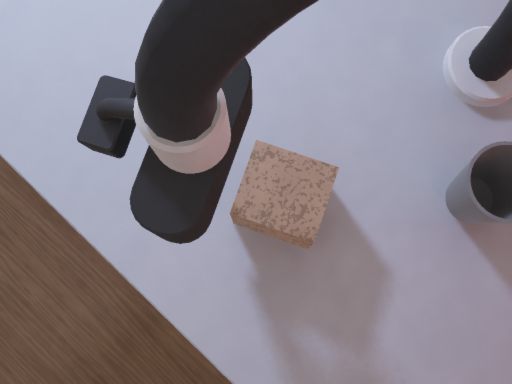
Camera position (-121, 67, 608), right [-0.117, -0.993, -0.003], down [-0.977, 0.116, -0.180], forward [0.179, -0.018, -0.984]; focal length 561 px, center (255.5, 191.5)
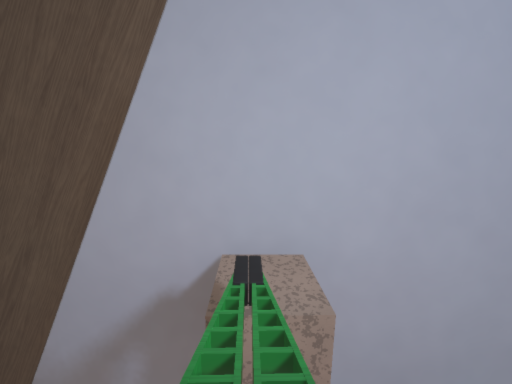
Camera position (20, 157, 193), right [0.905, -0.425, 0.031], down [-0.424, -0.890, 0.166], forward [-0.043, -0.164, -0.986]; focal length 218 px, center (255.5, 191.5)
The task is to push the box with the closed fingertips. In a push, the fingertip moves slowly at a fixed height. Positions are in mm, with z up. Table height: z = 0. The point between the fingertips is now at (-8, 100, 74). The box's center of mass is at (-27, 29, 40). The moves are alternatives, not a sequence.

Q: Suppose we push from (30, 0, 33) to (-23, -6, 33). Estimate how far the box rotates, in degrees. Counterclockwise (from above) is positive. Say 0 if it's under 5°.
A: -29

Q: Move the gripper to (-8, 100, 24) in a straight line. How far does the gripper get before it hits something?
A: All the way

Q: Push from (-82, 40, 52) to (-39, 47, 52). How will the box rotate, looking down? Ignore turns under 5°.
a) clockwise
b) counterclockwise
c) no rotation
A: a

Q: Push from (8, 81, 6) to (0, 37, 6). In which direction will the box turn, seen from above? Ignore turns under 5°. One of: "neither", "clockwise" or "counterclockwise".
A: clockwise

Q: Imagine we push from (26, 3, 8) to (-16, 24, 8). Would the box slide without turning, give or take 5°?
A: Yes.

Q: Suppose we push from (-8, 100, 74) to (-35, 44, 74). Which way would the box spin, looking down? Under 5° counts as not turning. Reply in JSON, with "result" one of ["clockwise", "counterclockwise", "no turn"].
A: {"result": "counterclockwise"}

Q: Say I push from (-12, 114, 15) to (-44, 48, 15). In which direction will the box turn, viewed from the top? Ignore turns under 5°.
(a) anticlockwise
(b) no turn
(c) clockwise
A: a

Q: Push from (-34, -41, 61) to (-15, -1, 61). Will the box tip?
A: No

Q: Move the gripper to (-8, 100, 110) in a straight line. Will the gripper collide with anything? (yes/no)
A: no

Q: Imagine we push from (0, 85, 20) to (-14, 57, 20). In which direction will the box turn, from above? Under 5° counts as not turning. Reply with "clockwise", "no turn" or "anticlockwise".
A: no turn

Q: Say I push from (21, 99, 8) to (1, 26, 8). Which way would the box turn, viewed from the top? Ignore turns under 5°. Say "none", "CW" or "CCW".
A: CW

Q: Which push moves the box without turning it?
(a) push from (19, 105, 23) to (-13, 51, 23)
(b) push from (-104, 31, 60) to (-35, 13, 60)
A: (a)
